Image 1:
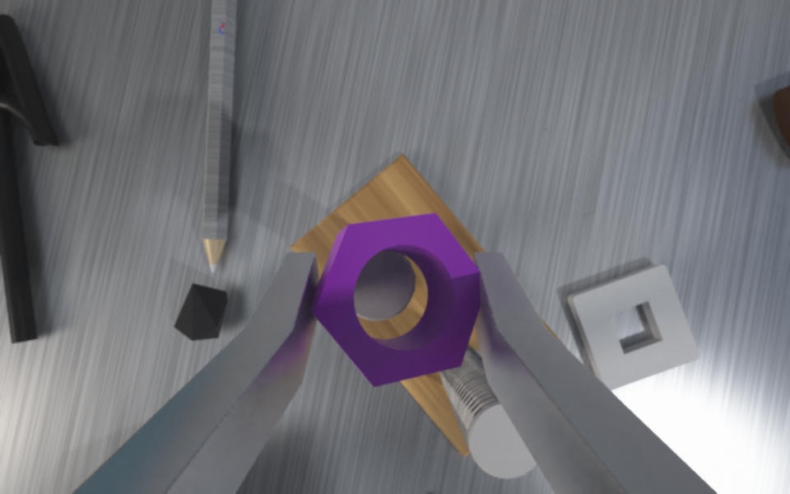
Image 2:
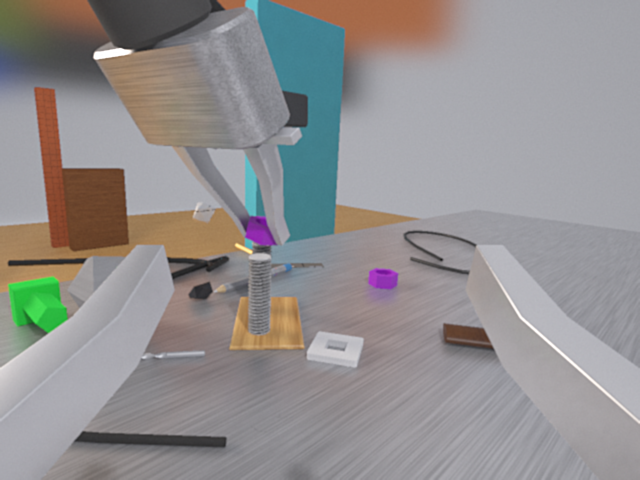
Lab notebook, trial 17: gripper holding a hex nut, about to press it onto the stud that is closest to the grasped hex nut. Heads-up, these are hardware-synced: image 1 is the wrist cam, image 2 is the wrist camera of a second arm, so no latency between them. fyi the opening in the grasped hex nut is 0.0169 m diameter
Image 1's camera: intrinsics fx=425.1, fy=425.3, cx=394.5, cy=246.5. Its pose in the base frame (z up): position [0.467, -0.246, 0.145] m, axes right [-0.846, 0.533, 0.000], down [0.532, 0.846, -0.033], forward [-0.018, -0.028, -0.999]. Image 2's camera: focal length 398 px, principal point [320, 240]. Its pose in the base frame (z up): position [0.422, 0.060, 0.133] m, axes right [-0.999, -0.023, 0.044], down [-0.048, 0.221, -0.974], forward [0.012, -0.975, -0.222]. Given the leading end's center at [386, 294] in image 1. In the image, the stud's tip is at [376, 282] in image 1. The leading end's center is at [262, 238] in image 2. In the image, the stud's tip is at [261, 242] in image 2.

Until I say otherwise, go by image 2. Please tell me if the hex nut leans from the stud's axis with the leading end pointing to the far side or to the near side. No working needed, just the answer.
far side
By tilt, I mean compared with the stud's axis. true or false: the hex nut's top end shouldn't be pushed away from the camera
false
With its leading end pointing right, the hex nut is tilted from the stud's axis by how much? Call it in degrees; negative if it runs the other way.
-13
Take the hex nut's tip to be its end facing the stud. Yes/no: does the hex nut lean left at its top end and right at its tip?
no
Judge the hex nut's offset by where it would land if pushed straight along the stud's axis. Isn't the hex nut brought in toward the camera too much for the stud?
Yes
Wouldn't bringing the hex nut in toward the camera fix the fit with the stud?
No
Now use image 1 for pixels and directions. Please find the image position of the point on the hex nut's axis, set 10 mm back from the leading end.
[399, 296]
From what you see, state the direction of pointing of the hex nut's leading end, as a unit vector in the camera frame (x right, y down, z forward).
[-0.26, 0.08, 0.96]
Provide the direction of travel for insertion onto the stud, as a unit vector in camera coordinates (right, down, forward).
[0.00, 0.03, 1.00]
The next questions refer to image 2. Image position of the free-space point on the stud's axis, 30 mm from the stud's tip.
[262, 204]
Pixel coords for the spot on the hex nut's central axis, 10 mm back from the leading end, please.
[265, 226]
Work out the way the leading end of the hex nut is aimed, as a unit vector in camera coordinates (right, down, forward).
[-0.28, 0.91, 0.31]
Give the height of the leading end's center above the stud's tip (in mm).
3.9 mm
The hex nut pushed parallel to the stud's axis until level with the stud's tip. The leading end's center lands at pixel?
[261, 243]
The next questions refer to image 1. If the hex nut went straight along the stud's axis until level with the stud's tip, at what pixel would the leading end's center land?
[386, 292]
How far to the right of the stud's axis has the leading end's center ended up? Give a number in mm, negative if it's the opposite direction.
+1.9
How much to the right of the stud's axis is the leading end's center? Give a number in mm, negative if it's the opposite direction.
+1.9
